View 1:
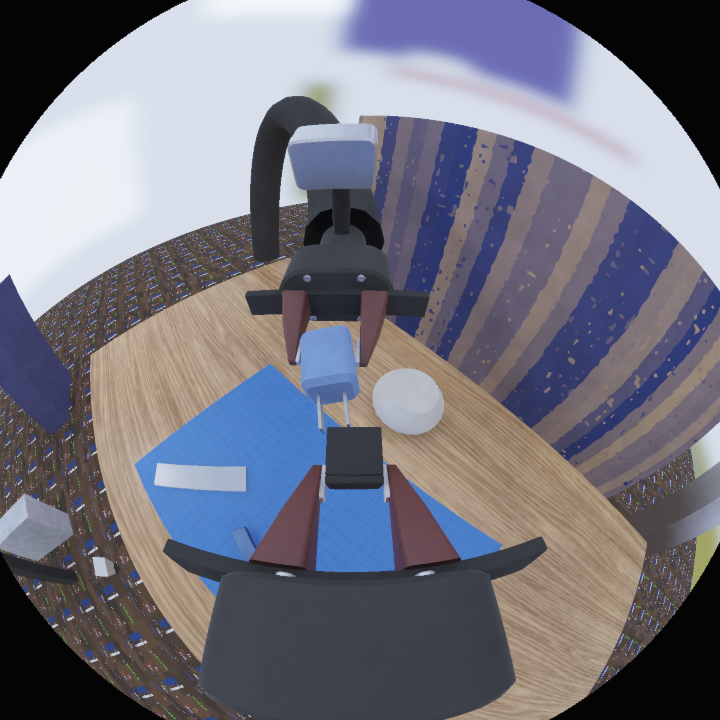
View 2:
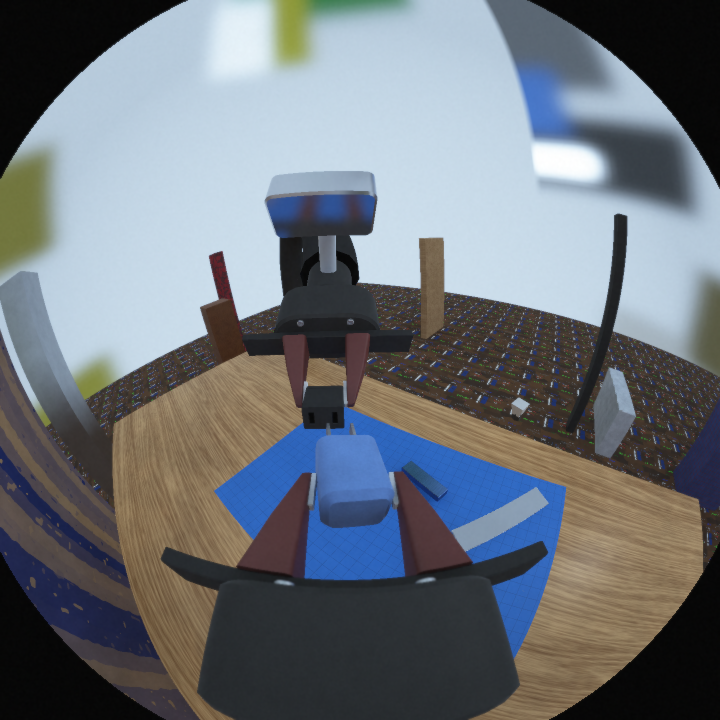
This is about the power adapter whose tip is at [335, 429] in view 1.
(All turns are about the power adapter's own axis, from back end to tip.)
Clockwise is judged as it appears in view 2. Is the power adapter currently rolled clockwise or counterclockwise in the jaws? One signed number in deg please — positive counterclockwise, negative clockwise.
-7

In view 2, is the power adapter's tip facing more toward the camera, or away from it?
away

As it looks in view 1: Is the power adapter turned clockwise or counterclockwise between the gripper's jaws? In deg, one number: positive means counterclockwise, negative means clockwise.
7

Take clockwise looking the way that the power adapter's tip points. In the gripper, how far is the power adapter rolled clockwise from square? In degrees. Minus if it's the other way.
7
